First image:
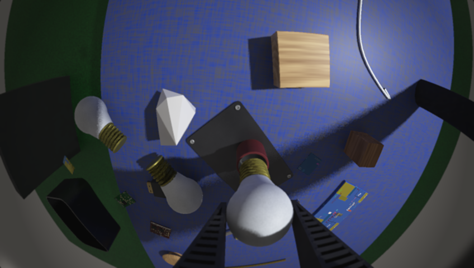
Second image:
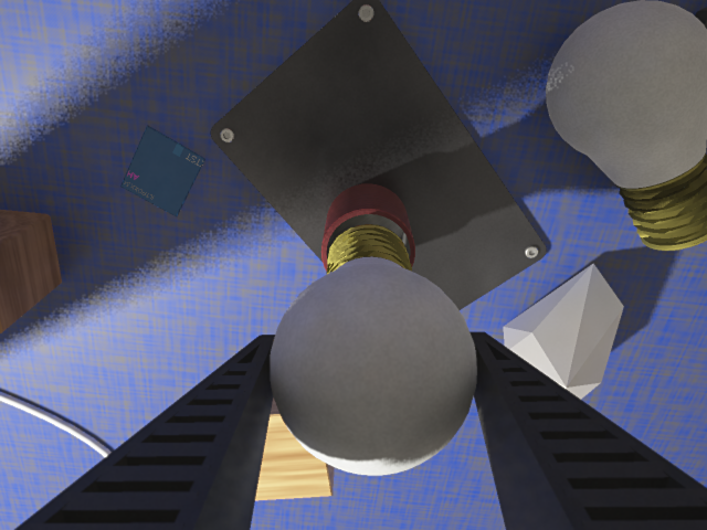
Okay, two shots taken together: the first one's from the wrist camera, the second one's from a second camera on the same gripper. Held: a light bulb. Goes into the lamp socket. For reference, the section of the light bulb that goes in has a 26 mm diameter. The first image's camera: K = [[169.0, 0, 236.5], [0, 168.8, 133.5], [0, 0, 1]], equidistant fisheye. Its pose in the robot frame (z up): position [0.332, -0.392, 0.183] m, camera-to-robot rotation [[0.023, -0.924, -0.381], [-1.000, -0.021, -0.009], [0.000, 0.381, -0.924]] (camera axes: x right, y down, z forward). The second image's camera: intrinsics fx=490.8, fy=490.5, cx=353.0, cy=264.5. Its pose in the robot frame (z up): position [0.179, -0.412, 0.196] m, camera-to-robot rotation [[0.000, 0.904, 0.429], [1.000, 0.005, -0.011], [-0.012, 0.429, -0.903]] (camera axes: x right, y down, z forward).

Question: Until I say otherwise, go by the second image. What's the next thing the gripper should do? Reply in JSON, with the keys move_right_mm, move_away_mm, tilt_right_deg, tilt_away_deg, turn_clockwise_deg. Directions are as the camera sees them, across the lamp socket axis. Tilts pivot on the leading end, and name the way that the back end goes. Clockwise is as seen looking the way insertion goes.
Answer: {"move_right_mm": 0.0, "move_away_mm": 0.0, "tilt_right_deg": 0, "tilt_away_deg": 0, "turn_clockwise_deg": 0}
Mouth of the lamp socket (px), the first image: [252, 166]
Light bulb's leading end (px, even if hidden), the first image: [253, 169]
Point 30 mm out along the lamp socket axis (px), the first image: [255, 186]
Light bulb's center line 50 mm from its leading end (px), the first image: [259, 209]
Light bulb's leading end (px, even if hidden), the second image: [368, 260]
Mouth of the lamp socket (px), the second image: [368, 253]
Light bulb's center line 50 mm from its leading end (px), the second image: [372, 353]
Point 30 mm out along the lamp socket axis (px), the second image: [370, 299]
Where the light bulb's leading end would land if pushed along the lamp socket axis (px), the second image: [368, 253]
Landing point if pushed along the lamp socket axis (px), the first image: [252, 166]
